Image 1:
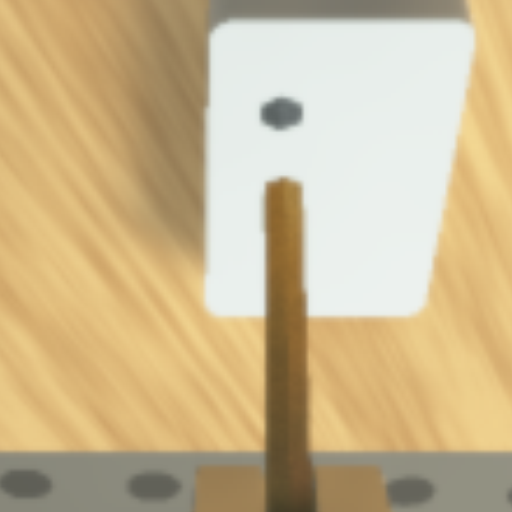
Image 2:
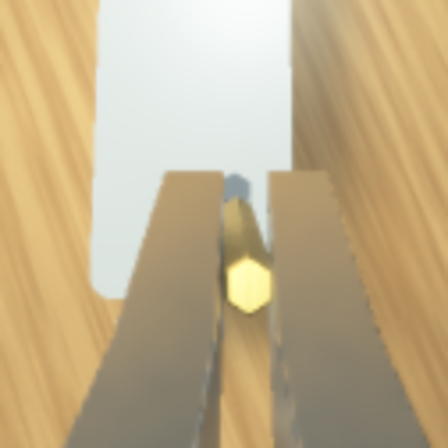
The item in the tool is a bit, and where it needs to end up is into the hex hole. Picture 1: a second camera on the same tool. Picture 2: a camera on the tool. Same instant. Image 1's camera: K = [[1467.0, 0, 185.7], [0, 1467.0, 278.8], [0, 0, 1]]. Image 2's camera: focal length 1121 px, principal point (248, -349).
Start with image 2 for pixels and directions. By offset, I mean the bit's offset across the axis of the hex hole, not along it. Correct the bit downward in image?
No
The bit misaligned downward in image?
Yes
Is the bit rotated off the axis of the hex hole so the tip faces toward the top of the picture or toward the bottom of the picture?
Down
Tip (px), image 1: (283, 188)
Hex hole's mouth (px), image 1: (281, 113)
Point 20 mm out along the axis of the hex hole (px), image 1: (289, 243)
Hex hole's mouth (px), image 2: (234, 192)
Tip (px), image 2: (236, 215)
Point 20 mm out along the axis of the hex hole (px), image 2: (233, 220)
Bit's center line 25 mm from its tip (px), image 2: (240, 237)
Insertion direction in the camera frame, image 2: [0.00, 0.28, 0.96]
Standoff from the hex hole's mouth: 12.5 mm
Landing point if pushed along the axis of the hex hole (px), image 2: (237, 197)
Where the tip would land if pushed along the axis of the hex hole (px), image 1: (278, 109)
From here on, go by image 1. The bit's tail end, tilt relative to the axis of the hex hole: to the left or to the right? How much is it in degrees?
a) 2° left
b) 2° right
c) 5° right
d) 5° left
a
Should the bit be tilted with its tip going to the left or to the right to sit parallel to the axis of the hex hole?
Left
